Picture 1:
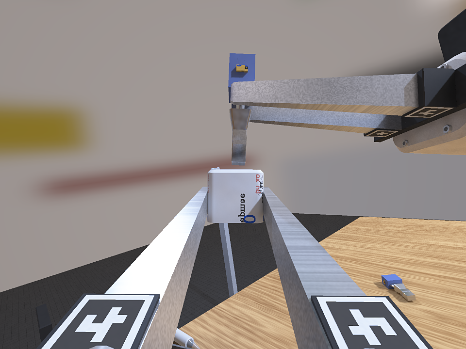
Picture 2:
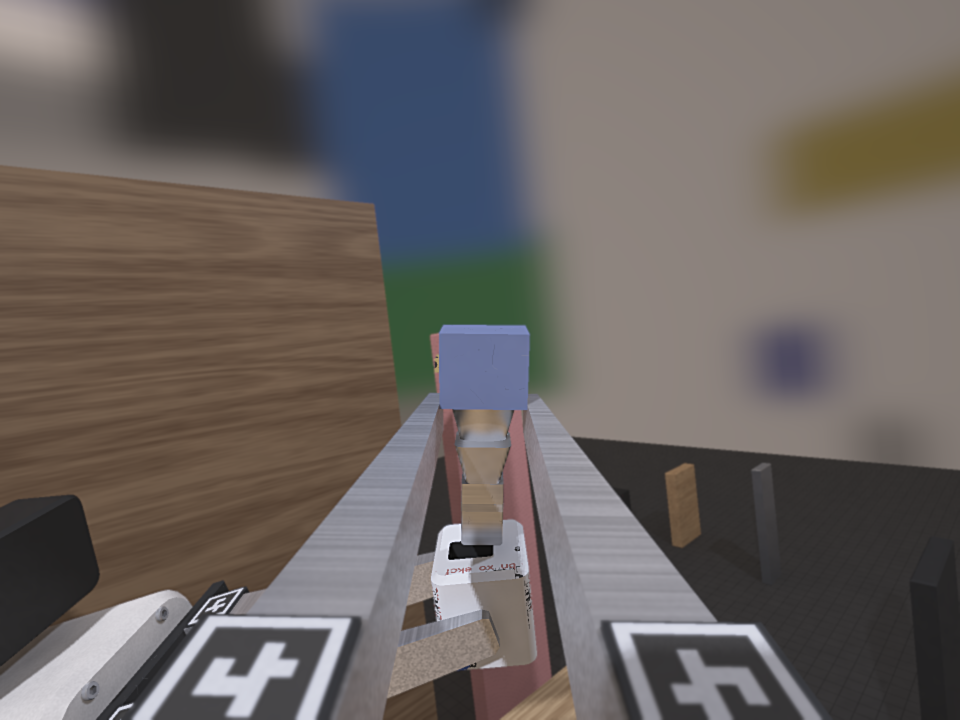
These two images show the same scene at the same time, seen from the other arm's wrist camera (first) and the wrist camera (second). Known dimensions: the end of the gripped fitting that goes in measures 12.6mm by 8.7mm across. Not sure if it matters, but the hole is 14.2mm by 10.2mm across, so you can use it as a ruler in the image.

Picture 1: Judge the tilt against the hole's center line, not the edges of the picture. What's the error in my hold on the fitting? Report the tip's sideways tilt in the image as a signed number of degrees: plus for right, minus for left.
-2°
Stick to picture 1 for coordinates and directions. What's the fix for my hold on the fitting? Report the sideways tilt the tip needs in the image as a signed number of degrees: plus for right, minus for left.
2°
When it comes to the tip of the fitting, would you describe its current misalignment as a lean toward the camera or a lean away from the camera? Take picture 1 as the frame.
Toward
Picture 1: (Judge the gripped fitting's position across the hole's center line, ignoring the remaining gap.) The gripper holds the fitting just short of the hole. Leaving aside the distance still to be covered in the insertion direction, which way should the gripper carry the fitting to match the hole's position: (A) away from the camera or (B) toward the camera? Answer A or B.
B
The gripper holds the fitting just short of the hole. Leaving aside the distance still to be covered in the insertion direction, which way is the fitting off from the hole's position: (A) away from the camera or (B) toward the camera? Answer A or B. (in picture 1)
A
